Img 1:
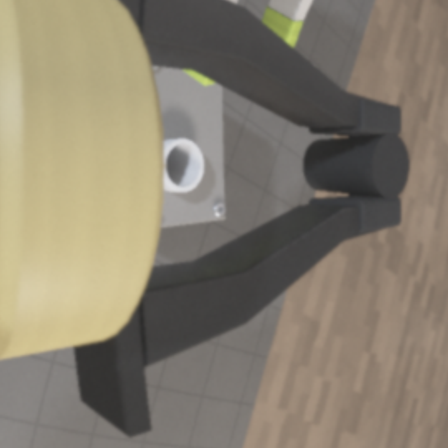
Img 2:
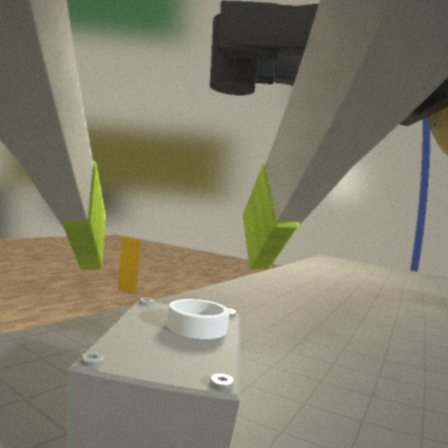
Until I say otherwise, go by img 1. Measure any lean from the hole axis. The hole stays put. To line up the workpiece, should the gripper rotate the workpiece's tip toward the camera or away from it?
Rotate the tip 1.9° toward the camera.
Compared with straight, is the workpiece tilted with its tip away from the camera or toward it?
It's tilted with its tip away from the camera.
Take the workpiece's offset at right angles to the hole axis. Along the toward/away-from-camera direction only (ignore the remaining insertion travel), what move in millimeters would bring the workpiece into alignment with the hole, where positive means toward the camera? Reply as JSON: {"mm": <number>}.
{"mm": -4.6}
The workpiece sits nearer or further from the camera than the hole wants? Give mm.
Nearer, 4.6 mm.
